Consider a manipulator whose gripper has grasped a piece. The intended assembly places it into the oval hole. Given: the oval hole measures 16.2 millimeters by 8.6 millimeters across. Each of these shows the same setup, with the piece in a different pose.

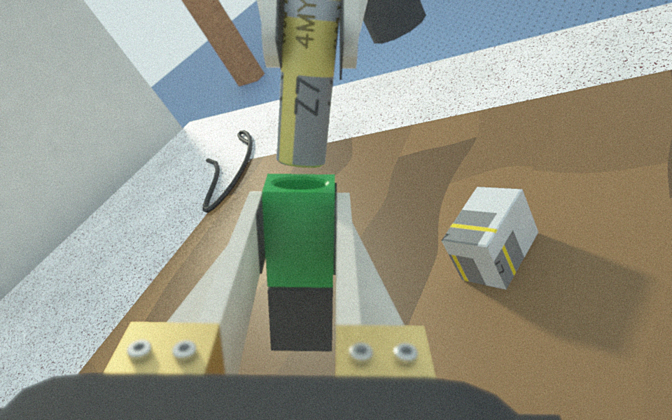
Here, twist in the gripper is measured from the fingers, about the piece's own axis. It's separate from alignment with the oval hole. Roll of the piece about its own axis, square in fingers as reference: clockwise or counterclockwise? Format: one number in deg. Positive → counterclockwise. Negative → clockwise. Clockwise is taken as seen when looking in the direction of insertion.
1

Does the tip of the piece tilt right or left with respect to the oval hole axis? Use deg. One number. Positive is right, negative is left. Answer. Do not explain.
-5

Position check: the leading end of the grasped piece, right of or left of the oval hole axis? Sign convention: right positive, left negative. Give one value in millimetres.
0.3
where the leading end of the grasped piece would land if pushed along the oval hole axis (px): (300, 175)
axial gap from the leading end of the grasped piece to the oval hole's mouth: 4.0 mm

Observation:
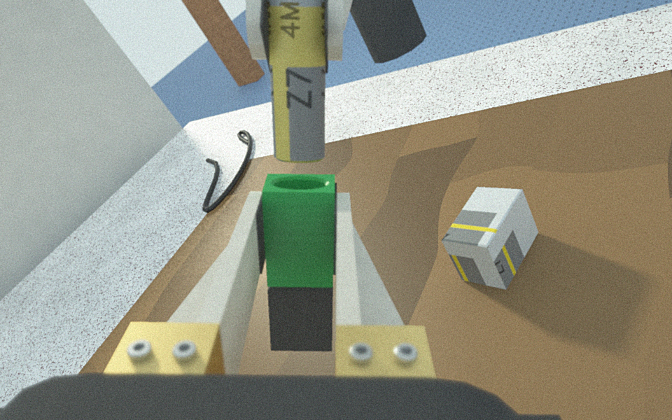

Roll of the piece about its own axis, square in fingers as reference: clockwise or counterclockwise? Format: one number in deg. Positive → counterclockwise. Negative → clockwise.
0

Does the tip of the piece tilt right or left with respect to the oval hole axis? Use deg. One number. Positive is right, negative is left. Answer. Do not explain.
0

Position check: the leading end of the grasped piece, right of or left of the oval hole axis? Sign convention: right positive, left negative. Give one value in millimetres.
0.0
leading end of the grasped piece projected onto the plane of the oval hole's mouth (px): (299, 182)
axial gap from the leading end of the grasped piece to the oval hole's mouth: 7.6 mm

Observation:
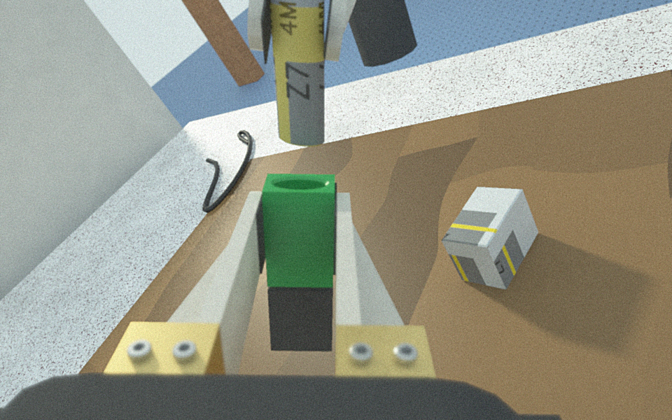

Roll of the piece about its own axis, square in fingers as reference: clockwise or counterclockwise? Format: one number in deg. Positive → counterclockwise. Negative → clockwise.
-12

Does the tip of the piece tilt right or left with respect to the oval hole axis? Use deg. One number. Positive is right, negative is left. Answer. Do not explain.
1

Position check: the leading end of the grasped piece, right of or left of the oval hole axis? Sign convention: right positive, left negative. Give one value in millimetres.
0.8
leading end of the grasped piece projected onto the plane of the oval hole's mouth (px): (301, 166)
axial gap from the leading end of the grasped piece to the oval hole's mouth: 8.5 mm
